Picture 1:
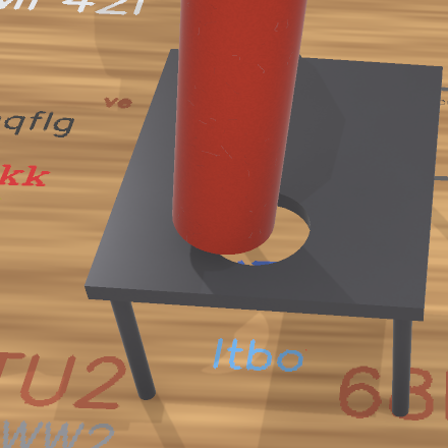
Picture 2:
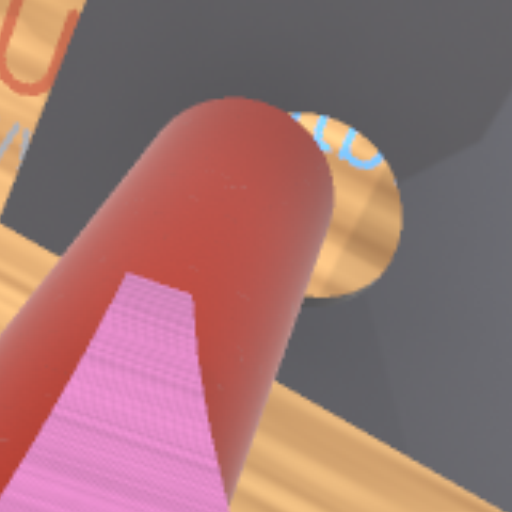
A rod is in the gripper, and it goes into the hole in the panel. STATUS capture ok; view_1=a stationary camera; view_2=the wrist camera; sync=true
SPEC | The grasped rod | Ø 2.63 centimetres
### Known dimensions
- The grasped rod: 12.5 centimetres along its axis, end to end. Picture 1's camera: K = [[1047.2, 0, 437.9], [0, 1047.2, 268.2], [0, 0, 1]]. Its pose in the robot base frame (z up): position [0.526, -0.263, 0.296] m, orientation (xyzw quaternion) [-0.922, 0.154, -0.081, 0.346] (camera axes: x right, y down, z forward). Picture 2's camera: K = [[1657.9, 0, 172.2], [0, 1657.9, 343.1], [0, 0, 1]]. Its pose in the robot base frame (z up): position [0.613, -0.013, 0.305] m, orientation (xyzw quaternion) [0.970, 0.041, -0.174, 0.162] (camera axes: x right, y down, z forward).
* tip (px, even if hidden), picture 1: (223, 222)
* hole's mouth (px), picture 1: (259, 227)
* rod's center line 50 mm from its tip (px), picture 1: (237, 71)
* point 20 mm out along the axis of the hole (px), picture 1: (252, 171)
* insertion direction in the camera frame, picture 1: [-0.04, 0.66, 0.75]
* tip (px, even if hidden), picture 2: (238, 189)
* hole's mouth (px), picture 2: (303, 212)
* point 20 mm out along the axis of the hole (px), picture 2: (258, 249)
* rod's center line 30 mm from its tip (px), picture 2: (198, 262)
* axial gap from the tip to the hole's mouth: 2 mm
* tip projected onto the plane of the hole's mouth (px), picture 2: (243, 186)
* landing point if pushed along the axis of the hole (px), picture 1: (224, 227)
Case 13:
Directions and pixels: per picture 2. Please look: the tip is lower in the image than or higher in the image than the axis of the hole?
higher
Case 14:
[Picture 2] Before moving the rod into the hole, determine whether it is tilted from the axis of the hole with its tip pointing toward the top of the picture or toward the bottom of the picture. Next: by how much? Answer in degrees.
up, 3.4°
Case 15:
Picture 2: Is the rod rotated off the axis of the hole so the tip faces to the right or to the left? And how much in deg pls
left, 9.3°
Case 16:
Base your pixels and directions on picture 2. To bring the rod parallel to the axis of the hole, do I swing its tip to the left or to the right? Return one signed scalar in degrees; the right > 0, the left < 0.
+9.3
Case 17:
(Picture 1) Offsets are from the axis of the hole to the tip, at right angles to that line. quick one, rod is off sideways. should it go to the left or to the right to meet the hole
to the right
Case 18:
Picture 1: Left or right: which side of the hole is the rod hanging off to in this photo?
left
